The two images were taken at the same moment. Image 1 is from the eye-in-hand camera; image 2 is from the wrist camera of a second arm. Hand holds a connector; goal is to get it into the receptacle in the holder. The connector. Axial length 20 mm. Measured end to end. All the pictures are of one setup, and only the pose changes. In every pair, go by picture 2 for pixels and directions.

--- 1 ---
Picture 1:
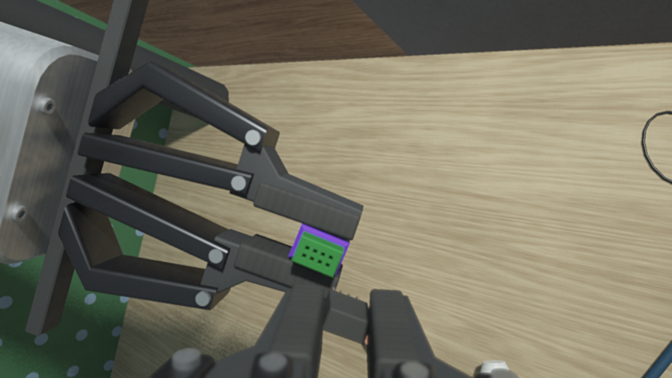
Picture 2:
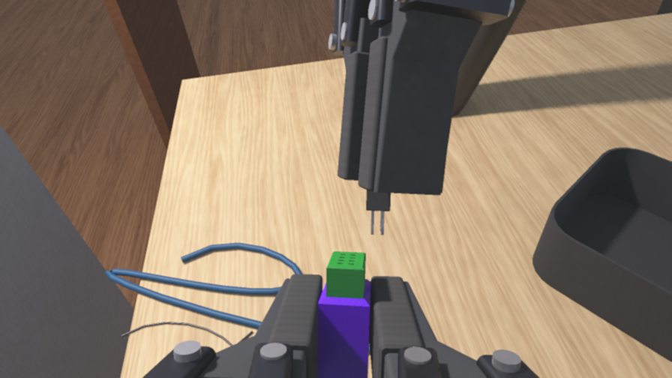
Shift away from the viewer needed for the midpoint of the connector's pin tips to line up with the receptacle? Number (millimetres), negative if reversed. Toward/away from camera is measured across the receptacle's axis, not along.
-11.2

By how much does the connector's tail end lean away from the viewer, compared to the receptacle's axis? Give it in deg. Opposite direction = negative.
2.7

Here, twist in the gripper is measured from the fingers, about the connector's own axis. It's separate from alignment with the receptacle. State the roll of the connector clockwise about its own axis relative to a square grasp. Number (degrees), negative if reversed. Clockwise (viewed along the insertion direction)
18.8
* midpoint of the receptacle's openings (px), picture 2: (347, 258)
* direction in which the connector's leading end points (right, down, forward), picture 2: [-0.02, 1.00, 0.07]
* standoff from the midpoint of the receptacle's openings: 4.3 mm

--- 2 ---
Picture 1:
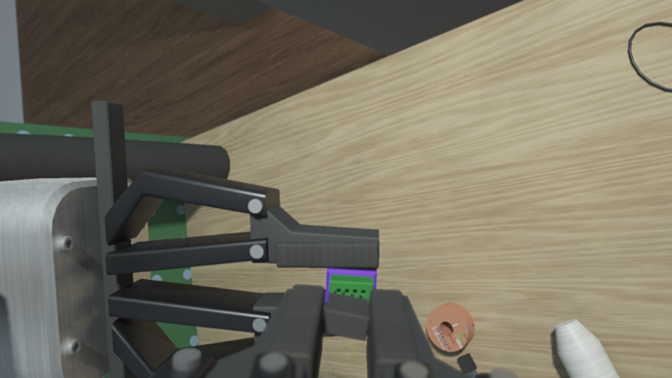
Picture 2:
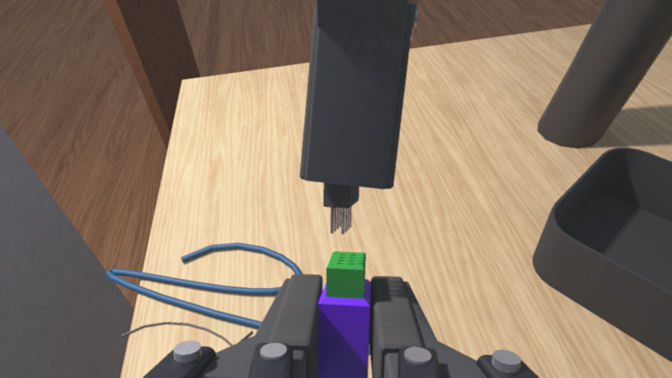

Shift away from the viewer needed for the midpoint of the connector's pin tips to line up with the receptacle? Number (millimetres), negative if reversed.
1.1

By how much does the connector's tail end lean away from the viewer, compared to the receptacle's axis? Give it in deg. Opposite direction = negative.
0.0

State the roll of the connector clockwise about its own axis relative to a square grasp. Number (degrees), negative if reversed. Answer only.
7.6
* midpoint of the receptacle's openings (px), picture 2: (347, 258)
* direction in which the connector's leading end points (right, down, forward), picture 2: [-0.02, 0.99, 0.12]
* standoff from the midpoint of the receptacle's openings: 7.2 mm

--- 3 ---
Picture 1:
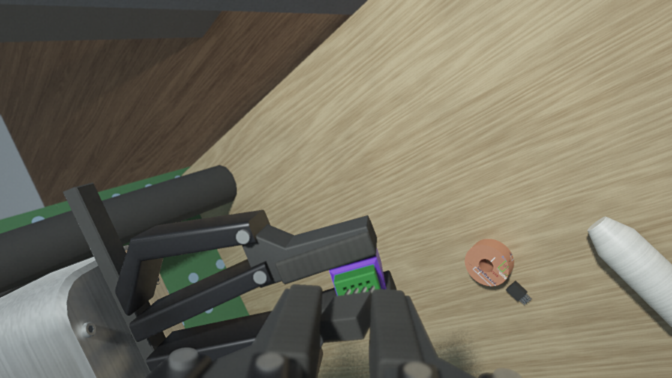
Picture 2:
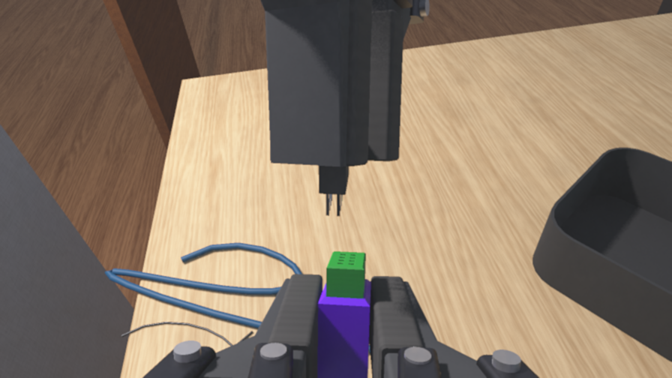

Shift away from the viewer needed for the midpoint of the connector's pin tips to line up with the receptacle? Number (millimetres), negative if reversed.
-2.7

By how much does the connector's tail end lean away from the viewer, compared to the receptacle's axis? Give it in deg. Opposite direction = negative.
-18.7

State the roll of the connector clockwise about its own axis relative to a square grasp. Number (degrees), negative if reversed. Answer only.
-21.4
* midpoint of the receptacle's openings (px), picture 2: (347, 258)
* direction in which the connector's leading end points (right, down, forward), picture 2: [0.00, 0.90, 0.43]
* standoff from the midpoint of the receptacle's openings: 11.9 mm

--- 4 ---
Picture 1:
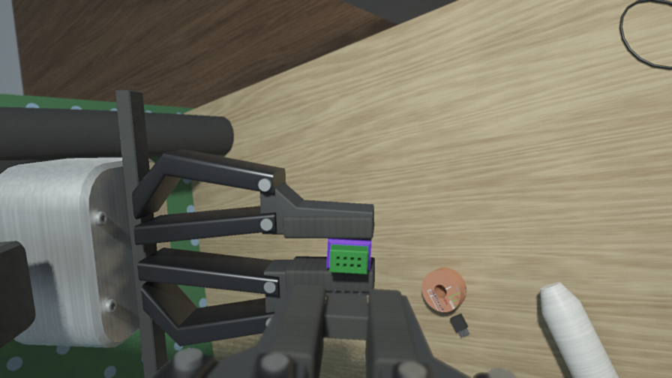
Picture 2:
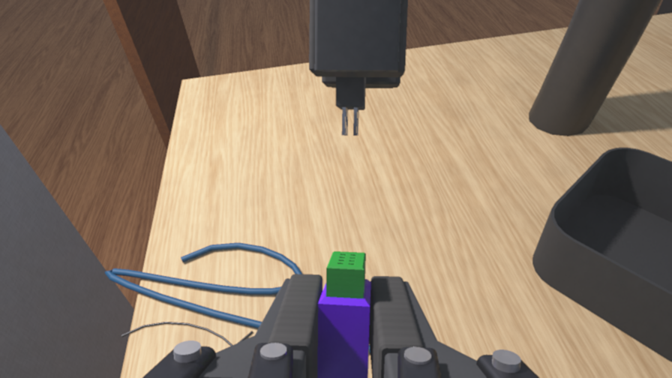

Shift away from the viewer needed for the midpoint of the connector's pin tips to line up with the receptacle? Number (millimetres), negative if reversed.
0.0

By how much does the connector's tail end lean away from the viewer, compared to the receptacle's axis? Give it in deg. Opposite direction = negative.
0.0

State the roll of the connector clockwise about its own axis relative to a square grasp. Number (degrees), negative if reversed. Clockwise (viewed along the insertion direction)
0.0
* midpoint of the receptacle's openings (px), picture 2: (347, 258)
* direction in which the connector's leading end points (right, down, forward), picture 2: [-0.02, 0.99, 0.12]
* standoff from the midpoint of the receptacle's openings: 29.3 mm
